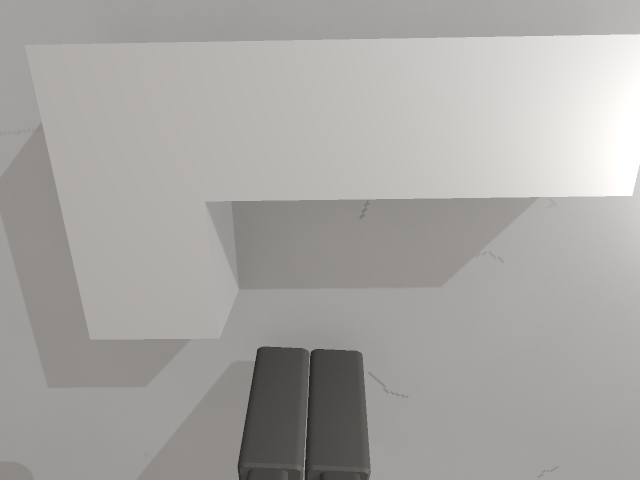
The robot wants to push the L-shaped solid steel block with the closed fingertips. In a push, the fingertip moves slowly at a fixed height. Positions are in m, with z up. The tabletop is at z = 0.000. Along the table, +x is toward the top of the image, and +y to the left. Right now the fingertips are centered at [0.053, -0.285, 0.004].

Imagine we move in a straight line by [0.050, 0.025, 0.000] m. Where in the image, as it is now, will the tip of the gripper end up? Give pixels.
[163, 117]

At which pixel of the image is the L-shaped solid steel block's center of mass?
[299, 150]

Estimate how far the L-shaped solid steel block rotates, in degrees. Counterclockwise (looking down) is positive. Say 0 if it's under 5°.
-45

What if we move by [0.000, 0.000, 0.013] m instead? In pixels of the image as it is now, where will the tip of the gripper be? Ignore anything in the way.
[307, 406]
